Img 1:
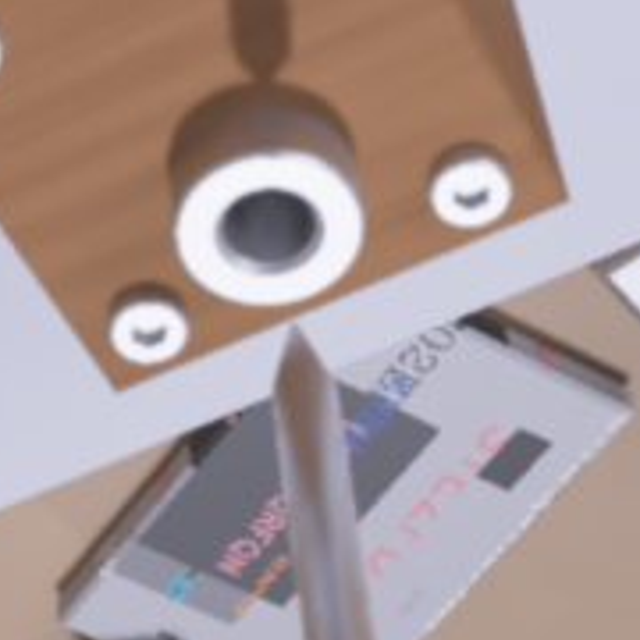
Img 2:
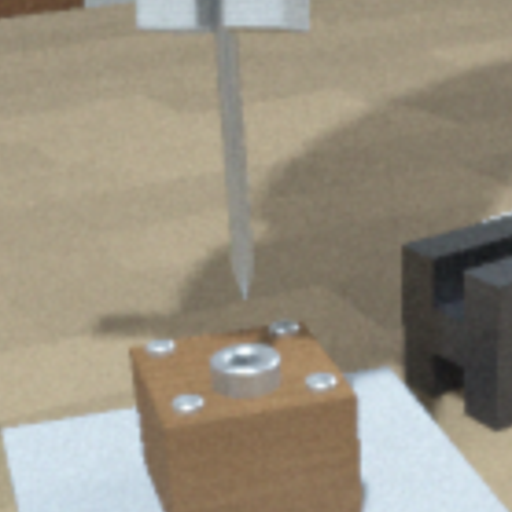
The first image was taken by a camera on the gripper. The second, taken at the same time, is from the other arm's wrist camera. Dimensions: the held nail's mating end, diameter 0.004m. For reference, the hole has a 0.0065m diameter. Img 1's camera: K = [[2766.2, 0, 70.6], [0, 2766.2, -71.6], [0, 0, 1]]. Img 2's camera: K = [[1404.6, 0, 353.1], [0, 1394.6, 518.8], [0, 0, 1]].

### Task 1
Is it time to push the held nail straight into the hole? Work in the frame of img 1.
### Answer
Yes. It's lined up and straight, so push it straight in.
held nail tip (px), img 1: x=294, y=326
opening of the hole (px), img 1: x=269, y=232
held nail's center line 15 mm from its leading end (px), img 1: x=317, y=488
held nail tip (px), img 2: x=245, y=299
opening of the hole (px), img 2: x=244, y=357
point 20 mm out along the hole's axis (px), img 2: x=236, y=254
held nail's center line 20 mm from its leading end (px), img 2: x=237, y=192
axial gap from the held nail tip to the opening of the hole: 11.1 mm
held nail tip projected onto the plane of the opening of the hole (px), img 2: x=249, y=355
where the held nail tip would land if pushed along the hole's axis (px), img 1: x=281, y=221
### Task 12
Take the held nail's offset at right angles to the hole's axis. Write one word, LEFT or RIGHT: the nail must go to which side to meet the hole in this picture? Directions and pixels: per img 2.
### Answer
LEFT
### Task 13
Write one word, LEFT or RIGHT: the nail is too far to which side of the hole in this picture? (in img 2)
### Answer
RIGHT
